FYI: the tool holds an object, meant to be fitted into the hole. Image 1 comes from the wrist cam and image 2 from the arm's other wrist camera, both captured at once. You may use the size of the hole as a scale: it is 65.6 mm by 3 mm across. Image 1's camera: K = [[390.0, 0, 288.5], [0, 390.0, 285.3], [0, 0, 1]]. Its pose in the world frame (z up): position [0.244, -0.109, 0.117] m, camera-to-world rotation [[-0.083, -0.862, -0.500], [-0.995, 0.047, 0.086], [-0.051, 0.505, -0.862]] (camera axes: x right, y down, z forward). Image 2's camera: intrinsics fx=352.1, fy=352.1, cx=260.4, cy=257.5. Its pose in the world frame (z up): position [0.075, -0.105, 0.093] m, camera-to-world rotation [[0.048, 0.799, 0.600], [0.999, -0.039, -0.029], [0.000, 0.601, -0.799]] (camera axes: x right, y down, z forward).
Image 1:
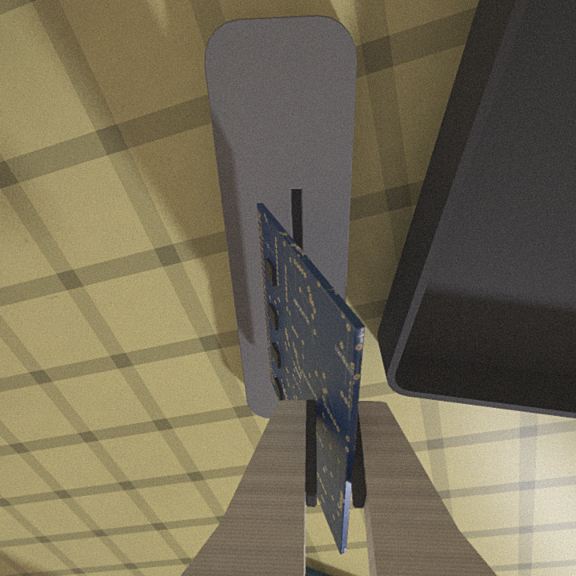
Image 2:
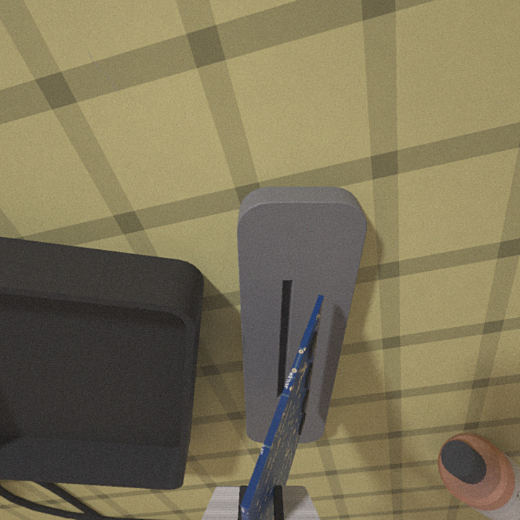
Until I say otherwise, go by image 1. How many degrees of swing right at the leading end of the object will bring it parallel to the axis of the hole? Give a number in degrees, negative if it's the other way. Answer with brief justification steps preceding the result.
Leading end at [266, 303]
50 mm back along its center line: [331, 430]
If it were straight, that would be at [241, 440]
The difference has a component of 88.5 px right
At about 4.98 px/mm, that's 88.5 / 4.98 = 17.8 mm
Its tail end leans asin(17.8 / 50) = 21° that way, so its leading end points left
=> 21
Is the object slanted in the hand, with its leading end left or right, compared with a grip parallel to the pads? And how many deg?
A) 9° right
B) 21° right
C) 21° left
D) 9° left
C
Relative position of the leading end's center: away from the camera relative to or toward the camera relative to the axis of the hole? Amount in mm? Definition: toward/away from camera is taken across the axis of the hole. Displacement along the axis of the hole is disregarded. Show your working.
Image 1: leading end at [266, 303], hole at [298, 290]
Image 2: leading end at [312, 362], hole at [283, 348]
Let g be the gap along the axis, d the offset away from image 1's camera, and s the offset to the right in image 1
s ≈ -9.3 mm
In image 1 it looks 4.6 mm out along the axis: 0.52 g + 0.85 d + 0.06 s = 4.6
In image 2 it looks 5.3 mm out along the axis: 0.78 g - 0.61 d - 0.14 s = 5.3
Solving: g = 6.7 mm, d = 2.0 mm
=> Away, 2.0 mm
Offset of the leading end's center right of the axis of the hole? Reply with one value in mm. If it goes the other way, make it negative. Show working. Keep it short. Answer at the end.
Leading end at [266, 303], hole at [298, 290]
Gap along the axis ≈ 6.7 mm
Pushed straight in, it lands at [268, 292]
Its miss has a component of 29.0 px left
Scale that way ≈ 3.1 px/mm
Offset = 29.0 / 3.1 = 9.4 mm
=> -9.4
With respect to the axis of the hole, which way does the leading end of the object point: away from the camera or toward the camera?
Away
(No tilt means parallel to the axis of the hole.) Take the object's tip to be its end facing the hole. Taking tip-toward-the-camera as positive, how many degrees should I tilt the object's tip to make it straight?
2 degrees
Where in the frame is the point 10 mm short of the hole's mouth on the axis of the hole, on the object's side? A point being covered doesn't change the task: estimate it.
[297, 307]
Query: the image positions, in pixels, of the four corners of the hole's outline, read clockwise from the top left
[290, 189], [301, 189], [304, 367], [296, 367]
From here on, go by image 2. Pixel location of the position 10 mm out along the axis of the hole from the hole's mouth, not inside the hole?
[285, 371]
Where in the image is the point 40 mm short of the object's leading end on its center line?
[274, 478]
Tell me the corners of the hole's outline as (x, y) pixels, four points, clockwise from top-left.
[283, 280], [292, 280], [284, 398], [277, 398]
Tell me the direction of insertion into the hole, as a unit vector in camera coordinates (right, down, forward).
[0.00, -0.60, 0.80]
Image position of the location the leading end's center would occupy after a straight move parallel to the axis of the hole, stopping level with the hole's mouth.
[309, 347]
